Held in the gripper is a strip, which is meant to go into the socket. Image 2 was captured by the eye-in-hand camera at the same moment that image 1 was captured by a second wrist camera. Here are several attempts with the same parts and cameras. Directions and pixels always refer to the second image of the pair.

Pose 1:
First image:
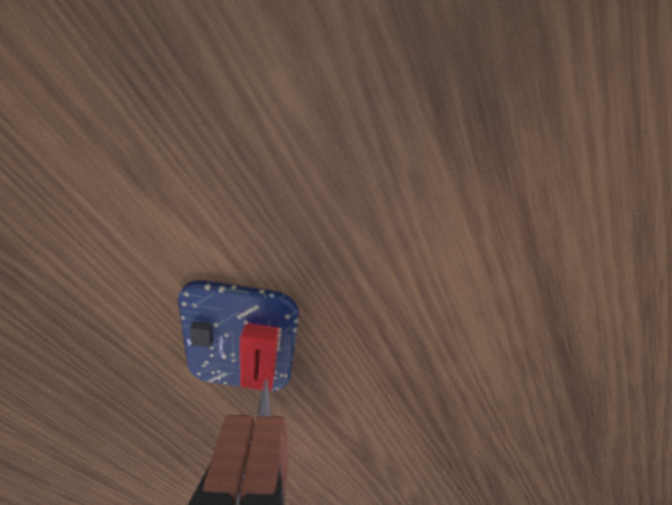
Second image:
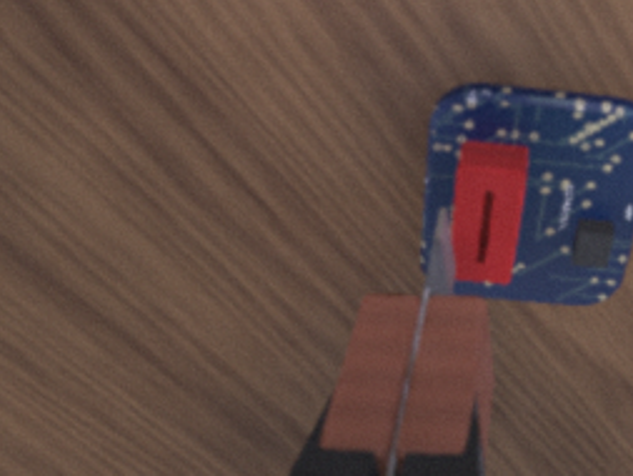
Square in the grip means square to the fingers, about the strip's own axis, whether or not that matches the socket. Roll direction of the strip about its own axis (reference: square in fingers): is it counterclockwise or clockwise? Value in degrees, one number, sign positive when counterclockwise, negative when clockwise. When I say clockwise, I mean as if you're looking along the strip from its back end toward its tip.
0
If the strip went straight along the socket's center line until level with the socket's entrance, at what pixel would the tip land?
(454, 204)
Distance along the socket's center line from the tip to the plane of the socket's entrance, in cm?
0.58 cm

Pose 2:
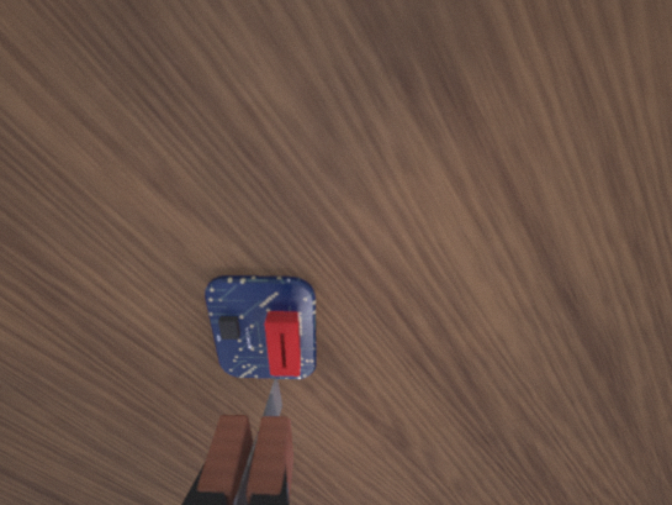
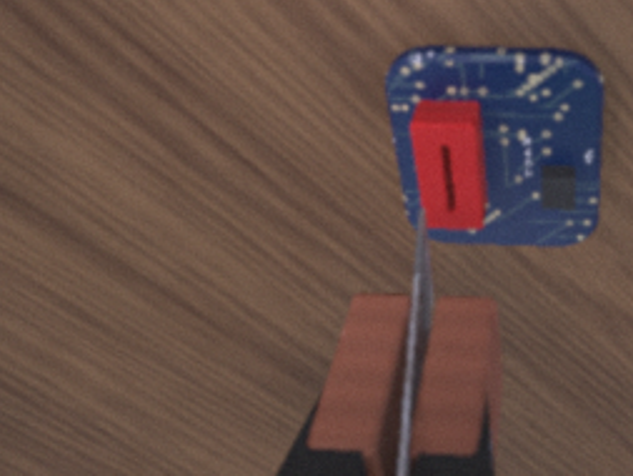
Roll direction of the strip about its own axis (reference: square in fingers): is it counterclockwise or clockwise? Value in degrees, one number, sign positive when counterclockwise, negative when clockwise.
+1
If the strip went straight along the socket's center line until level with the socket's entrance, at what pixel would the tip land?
(444, 174)
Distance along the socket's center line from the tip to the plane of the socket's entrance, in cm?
1.26 cm
